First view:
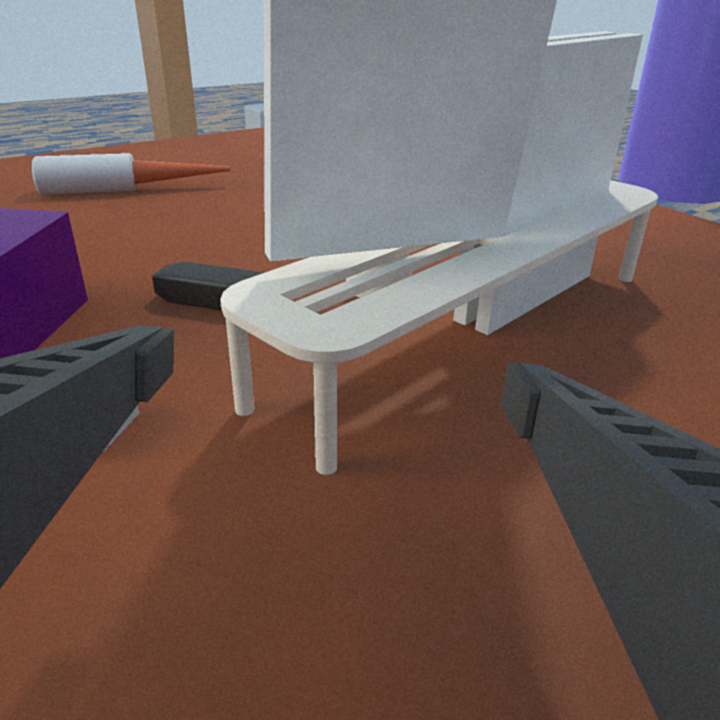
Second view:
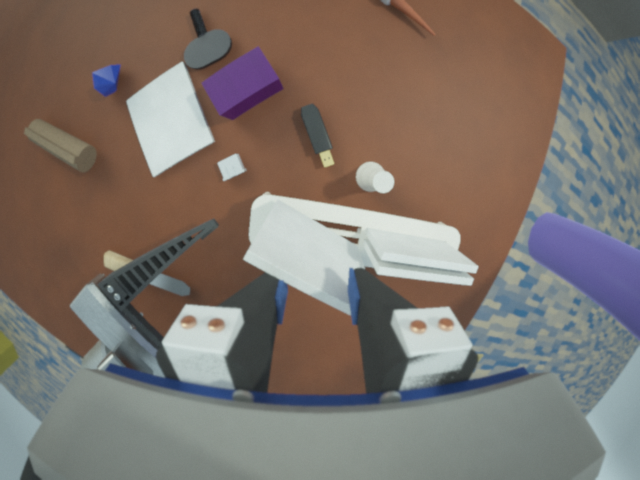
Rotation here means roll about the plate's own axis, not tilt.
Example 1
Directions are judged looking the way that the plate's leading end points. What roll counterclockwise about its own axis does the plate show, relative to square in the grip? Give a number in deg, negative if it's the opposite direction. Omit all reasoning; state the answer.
-32

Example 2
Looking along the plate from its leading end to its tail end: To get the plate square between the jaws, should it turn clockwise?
Yes

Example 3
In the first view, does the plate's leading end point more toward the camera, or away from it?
Away
